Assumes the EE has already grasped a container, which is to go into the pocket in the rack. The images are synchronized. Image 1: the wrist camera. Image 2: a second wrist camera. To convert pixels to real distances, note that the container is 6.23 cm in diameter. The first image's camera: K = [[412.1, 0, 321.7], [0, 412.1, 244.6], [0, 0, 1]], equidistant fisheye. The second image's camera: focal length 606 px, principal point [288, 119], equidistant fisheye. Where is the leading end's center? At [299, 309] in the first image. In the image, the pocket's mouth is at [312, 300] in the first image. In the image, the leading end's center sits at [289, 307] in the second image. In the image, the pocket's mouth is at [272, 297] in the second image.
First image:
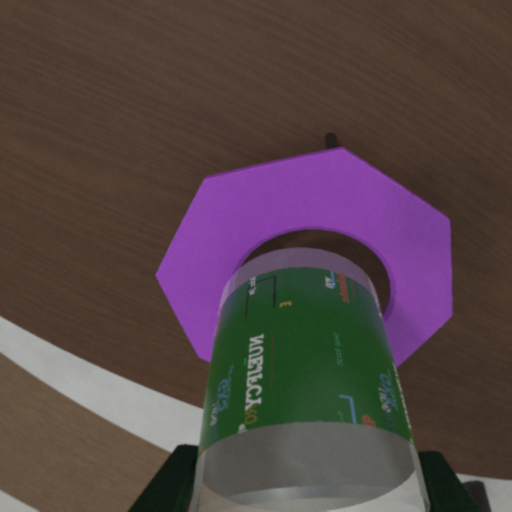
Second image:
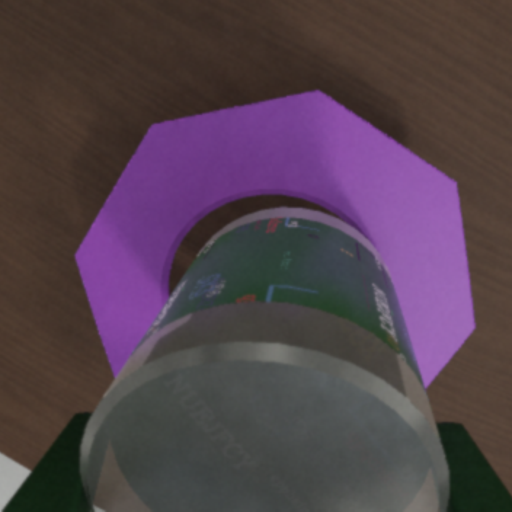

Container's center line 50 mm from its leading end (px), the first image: [304, 416]
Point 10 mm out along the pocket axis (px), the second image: [270, 311]
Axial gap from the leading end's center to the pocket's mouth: 6.3 mm
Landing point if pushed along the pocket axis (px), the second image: [289, 298]
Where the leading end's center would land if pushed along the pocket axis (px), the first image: [299, 299]
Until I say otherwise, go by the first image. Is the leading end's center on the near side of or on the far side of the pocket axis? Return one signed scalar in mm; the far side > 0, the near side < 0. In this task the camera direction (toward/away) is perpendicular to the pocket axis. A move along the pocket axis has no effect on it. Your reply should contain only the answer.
-0.2
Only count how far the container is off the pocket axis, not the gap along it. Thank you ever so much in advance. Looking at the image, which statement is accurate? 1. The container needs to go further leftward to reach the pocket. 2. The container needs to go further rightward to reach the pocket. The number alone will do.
2
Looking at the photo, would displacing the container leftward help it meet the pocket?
No
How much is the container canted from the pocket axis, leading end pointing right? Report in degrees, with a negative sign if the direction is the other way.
-3
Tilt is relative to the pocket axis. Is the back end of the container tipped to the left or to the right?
right
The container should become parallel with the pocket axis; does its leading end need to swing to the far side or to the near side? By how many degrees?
Far side, 2 degrees
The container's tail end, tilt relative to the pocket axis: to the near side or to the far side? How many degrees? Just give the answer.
Far side, 2 degrees
